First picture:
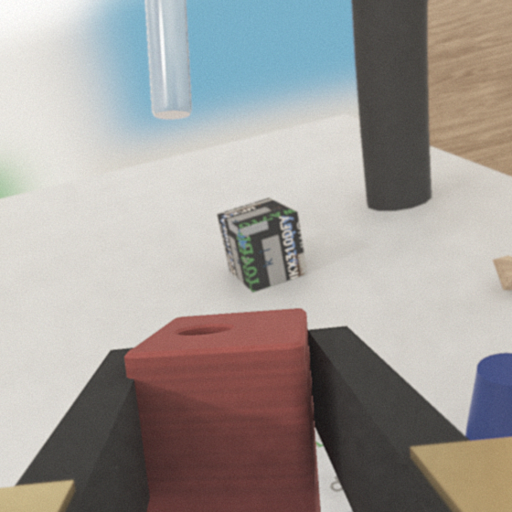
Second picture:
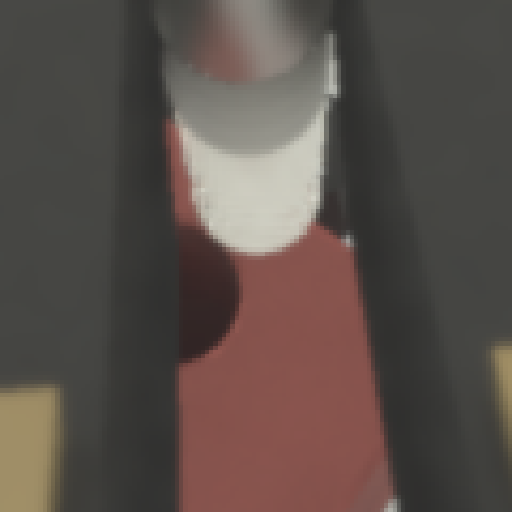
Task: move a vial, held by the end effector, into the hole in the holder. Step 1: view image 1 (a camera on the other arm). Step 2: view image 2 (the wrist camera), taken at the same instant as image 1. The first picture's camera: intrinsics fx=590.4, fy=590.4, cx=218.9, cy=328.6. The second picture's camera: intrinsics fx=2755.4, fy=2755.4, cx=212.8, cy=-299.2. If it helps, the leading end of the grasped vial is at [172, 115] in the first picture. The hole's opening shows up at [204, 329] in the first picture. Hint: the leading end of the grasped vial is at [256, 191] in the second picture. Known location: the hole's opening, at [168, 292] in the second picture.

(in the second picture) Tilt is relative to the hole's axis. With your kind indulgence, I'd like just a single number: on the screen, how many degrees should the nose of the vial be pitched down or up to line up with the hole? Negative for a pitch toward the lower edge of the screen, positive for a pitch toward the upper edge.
-3°
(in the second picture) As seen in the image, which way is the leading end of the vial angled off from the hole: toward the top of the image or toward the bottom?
top
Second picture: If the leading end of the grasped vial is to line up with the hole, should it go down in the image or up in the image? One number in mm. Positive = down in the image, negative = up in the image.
-1.5
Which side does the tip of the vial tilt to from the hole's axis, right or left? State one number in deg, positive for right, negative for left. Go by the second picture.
-1
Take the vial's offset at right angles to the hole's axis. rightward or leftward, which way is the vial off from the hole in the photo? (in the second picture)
rightward
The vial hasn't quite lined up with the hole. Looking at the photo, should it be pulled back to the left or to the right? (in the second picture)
It should be pulled back to the left.
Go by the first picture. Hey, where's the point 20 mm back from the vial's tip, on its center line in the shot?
[166, 17]
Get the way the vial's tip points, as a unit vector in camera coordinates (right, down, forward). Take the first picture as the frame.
[0.05, 0.99, 0.13]
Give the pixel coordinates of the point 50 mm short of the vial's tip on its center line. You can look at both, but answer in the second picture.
[245, 42]
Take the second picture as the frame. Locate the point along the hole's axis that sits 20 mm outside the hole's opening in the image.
[153, 245]
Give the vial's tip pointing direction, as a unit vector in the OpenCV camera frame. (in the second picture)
[0.03, 0.32, 0.95]
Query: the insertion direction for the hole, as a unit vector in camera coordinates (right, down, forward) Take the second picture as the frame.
[0.04, 0.38, 0.93]
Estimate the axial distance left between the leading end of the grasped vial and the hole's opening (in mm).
46.0 mm
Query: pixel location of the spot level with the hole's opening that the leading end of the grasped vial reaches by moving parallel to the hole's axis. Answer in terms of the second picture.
[272, 309]
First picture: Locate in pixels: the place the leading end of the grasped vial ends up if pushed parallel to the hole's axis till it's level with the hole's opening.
[194, 324]
